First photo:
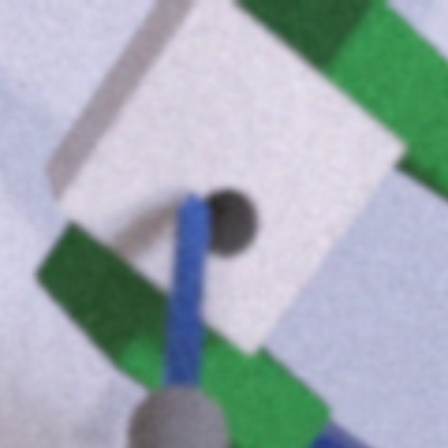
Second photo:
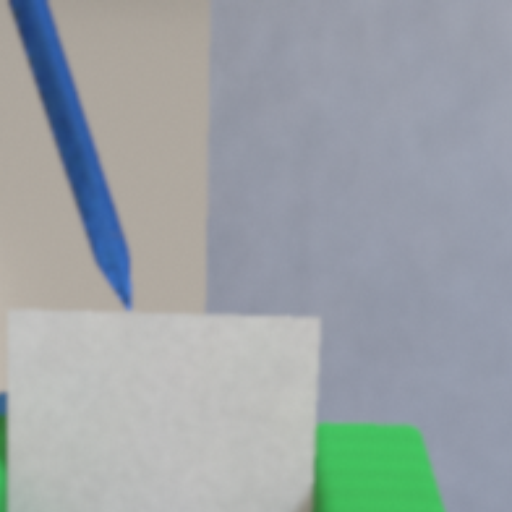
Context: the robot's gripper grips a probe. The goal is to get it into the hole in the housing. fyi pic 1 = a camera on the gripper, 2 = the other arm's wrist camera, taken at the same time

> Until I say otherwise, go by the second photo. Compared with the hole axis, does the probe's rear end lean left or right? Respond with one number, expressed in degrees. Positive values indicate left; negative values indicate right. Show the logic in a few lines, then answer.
Tip at (130, 310)
20 mm back along its center line: (38, 32)
If it were straight, that would be at (135, 21)
The difference has a component of 96.5 px left
At about 14.25 px/mm, that's 96.5 / 14.25 = 6.8 mm
Its rear end leans asin(6.8 / 20) = 20° that way, so its tip points right
Answer: 20
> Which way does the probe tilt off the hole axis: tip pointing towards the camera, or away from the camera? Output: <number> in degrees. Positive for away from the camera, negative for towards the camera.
6
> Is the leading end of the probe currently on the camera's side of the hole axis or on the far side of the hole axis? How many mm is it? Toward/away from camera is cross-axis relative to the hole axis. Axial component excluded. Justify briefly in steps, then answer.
Tip at (130, 310), hole at (123, 312)
Gap along the axis ≈ 0.2 mm
Pushed straight in, it lands at (129, 313)
Its miss has a component of 0.2 px away from the camera
Scale that way ≈ 0.06 px/mm
Offset = 0.2 / 0.06 = 3.3 mm
Answer: far side, 3.3 mm
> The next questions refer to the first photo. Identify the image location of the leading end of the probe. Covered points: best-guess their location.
(194, 193)
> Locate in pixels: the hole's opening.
(225, 223)
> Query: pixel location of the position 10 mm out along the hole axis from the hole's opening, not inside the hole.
(239, 235)
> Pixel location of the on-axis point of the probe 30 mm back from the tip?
(181, 374)
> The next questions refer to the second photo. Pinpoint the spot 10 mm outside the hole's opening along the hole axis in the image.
(125, 166)
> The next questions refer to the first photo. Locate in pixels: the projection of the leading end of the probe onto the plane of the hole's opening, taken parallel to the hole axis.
(193, 193)
